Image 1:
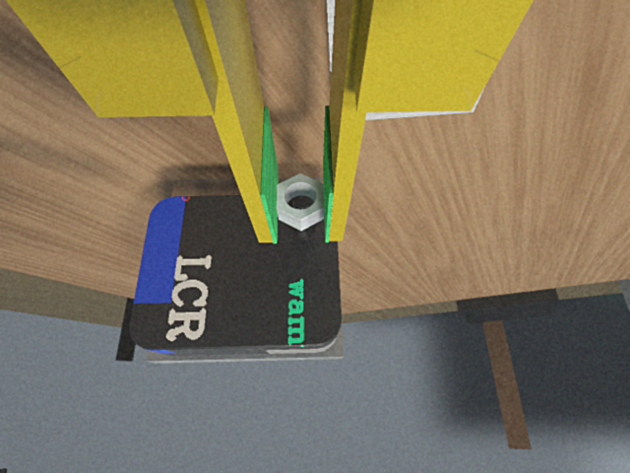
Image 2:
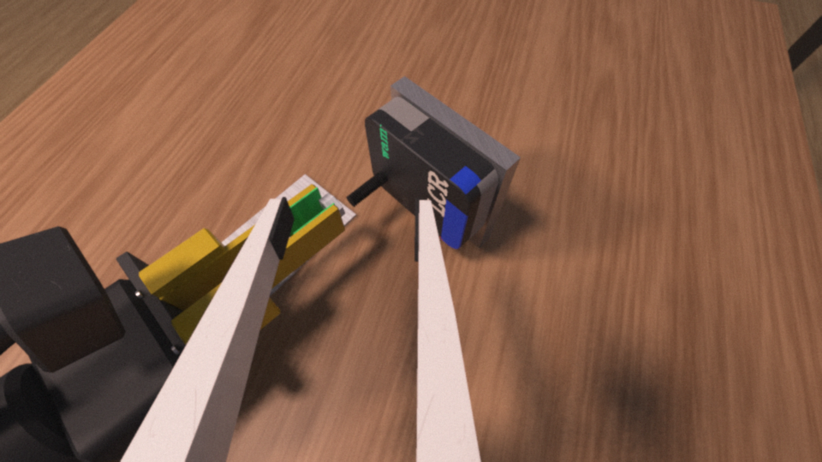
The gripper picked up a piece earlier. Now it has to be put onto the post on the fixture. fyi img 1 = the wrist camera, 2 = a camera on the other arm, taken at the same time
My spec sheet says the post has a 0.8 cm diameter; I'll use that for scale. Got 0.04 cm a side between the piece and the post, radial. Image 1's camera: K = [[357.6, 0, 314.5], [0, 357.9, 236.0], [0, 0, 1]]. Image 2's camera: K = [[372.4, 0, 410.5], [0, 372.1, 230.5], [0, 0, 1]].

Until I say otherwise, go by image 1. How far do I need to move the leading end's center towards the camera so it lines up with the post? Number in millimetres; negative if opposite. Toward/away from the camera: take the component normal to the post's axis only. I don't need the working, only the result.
-8.5
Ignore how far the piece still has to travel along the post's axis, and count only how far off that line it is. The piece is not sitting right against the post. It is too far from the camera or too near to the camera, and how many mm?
Too near to the camera, by 8.5 mm.
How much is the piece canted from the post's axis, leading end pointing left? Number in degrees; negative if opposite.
0
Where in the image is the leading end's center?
(301, 208)
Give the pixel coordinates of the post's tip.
(303, 197)
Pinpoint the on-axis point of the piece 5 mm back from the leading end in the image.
(300, 199)
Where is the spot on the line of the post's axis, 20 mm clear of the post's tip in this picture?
(301, 160)
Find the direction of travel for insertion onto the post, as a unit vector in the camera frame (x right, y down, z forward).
[0.00, 0.40, 0.92]
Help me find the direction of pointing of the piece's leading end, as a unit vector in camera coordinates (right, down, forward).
[0.00, 0.43, 0.90]
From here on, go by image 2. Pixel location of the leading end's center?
(336, 203)
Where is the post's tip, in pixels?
(350, 201)
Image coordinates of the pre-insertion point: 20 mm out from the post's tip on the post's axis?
(323, 223)
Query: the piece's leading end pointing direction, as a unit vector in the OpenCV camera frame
[0.71, -0.64, 0.29]
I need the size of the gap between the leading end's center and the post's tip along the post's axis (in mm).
8.4 mm
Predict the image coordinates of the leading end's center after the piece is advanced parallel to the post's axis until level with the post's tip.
(348, 194)
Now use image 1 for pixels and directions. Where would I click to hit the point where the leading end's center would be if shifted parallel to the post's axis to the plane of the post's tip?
(302, 221)
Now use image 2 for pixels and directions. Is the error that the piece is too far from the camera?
No
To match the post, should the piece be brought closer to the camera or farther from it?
Farther
